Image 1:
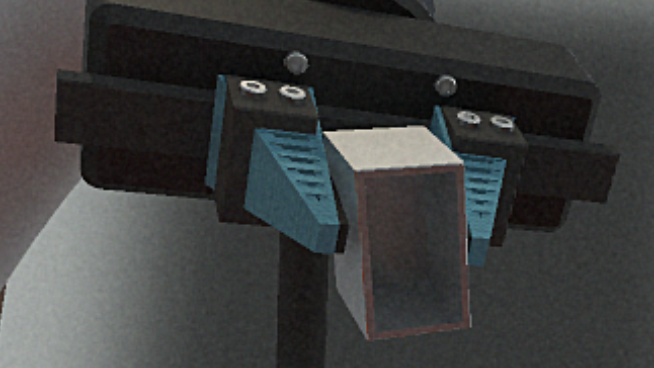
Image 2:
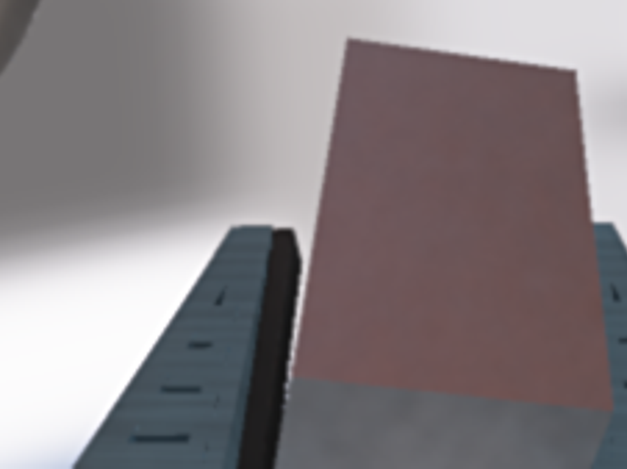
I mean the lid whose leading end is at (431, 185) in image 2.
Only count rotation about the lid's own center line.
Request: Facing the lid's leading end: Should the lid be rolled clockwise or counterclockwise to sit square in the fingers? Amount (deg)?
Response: 11° clockwise
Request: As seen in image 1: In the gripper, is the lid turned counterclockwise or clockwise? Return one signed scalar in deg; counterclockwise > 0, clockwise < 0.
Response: 11
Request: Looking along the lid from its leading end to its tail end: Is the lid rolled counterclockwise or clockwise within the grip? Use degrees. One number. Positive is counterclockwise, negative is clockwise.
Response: 11
